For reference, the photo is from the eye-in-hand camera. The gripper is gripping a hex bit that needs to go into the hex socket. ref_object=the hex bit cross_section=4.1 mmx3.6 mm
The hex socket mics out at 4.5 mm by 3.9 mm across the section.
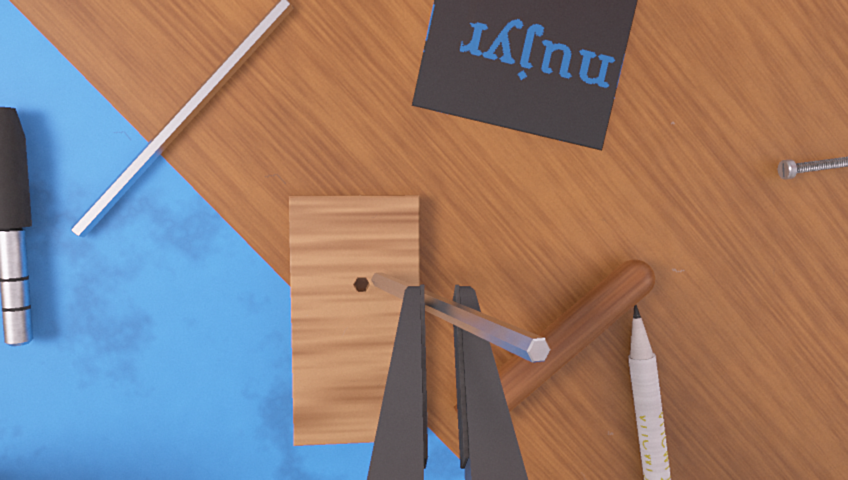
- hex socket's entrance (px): [361, 284]
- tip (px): [377, 279]
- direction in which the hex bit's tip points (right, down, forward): [-0.37, -0.08, 0.93]

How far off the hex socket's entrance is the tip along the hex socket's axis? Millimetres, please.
Hard to tell when looking along the axis: about 0 to 13 mm. A side view would help.
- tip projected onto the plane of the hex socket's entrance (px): [377, 278]

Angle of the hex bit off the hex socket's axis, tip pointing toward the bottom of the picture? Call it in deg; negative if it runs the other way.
1

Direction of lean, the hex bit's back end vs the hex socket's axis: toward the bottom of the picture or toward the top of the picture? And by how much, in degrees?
1° up

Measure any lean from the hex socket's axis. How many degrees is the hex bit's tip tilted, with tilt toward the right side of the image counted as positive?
-15°

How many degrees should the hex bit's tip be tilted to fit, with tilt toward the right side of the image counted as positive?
15°

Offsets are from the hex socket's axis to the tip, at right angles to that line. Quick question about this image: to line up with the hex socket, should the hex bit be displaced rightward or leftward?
It should be displaced leftward.

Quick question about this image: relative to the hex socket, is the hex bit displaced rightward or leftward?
It's displaced rightward.

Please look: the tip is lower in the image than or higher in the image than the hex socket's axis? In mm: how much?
1.5 mm higher
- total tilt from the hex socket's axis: 15°
